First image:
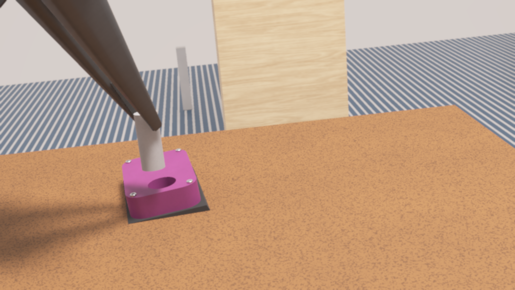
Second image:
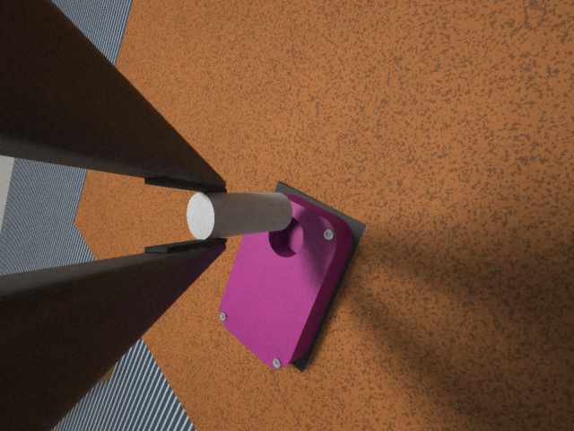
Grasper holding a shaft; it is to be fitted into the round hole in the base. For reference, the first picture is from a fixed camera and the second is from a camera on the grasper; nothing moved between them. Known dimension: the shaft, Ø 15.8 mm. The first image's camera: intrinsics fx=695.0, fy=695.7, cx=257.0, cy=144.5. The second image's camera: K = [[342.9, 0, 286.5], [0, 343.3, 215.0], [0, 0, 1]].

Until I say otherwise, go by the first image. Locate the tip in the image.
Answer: (153, 167)

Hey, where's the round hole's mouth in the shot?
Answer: (161, 182)

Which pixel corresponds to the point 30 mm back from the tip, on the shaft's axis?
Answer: (147, 125)

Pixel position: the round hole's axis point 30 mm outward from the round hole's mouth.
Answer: (152, 143)

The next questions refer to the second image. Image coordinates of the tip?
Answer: (278, 211)

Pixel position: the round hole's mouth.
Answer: (285, 236)

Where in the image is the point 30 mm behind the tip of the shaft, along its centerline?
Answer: (220, 215)

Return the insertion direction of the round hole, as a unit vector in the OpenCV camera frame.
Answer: [0.57, 0.00, 0.82]

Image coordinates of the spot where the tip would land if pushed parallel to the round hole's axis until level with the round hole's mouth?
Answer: (300, 211)

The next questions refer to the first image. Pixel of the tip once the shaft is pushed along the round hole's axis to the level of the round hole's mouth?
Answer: (159, 191)

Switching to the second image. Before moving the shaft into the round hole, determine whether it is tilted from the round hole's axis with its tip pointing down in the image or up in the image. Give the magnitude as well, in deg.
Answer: Up, 3 degrees

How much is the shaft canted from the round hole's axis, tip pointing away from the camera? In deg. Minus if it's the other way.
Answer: -6

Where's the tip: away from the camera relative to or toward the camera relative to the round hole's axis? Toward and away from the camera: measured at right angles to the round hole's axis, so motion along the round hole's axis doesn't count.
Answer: Toward

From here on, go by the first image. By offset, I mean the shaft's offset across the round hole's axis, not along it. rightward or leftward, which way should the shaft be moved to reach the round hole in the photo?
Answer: rightward

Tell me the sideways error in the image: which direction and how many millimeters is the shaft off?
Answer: Left, 3.3 mm
